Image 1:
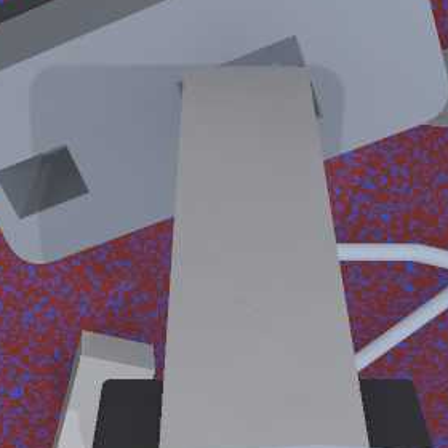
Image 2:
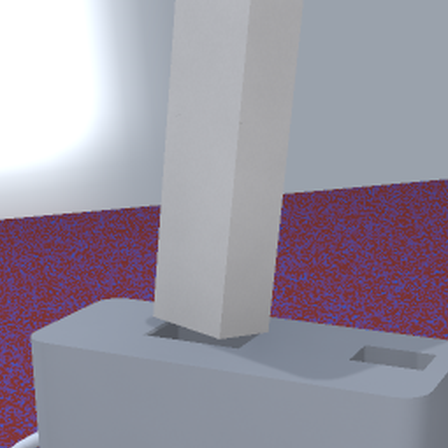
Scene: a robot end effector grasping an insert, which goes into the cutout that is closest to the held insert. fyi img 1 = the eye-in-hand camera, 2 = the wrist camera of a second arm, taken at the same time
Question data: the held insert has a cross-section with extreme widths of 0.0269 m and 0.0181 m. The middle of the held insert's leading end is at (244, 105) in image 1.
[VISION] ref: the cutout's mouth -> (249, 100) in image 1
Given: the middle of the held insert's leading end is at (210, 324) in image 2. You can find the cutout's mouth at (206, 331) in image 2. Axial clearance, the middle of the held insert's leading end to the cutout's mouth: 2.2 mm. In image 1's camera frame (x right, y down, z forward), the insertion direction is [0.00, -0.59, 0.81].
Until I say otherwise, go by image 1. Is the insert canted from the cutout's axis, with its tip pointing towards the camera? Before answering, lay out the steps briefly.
If it were straight, the insert would be seen about 18° from end-on
It's seen about 25° from end-on
Its back end leans 25 - 18 = 7° away from the camera, so its tip points towards the camera
Answer: Yes

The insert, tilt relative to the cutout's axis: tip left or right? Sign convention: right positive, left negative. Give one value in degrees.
+1

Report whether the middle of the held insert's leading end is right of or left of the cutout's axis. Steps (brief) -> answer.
Tip at (244, 105), cutout at (249, 100)
Gap along the axis ≈ 2.2 mm
Pushed straight in, it lands at (244, 102)
Its miss has a component of 5.3 px left
Scale that way ≈ 4.43 px/mm
Offset = 5.3 / 4.43 = 1.2 mm
Answer: Left

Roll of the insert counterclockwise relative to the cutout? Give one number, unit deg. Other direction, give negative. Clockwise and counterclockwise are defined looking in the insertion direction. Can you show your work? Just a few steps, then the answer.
Across its tip, its midline runs from (185, 105) to (304, 106)
Matched to the cutout, that would run from (189, 126) to (301, 84)
So it's rolled about 22° clockwise
Answer: -22

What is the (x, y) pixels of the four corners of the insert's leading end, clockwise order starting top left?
(184, 66), (307, 66), (302, 143), (185, 142)

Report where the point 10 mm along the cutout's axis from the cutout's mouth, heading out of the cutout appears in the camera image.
(251, 115)

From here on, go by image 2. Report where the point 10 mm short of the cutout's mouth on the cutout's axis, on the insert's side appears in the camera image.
(205, 296)

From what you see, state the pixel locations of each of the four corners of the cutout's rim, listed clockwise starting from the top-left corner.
(146, 334), (177, 316), (265, 328), (237, 347)

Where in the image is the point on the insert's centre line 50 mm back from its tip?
(226, 136)

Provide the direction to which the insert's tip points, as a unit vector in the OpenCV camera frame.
[-0.08, 0.95, 0.31]

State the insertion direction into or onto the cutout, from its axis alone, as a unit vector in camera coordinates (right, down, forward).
[0.01, 0.92, 0.38]

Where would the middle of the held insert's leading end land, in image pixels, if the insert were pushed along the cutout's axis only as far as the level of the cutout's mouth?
(210, 331)

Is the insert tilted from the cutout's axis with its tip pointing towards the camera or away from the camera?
Towards

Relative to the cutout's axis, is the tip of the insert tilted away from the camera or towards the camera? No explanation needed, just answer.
Towards
